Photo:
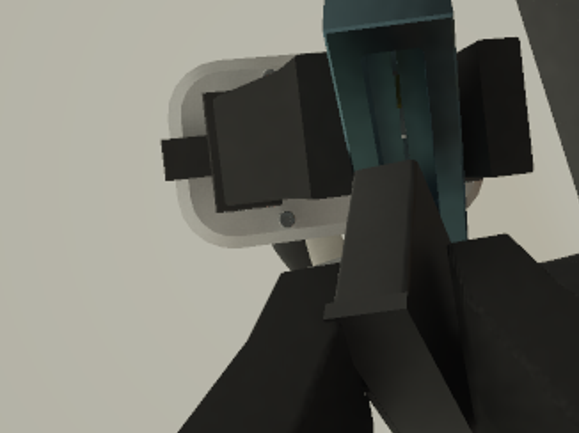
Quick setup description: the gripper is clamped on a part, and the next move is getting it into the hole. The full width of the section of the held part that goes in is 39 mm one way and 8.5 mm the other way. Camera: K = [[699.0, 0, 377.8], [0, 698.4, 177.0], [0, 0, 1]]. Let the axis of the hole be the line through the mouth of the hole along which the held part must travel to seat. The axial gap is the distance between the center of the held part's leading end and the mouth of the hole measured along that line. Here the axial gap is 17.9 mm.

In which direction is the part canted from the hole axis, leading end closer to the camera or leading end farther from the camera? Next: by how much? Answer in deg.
1° closer
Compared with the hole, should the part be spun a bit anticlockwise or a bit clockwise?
clockwise
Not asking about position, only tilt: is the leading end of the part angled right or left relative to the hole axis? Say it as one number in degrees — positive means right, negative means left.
6
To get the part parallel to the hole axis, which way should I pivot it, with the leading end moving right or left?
Left
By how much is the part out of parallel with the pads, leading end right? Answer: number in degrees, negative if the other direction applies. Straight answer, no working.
12
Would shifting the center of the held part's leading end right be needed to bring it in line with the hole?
No
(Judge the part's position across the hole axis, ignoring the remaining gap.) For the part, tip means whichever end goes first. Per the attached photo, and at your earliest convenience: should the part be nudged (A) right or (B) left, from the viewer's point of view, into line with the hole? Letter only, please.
B
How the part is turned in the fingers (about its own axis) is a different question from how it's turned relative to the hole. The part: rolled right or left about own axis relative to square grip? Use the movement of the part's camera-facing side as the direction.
Left
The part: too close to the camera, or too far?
Too far
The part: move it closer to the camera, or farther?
Closer
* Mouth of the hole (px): [406, 157]
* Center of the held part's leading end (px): [428, 259]
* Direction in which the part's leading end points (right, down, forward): [0.08, -0.69, 0.71]
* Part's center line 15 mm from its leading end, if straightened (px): [437, 349]
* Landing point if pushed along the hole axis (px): [419, 175]
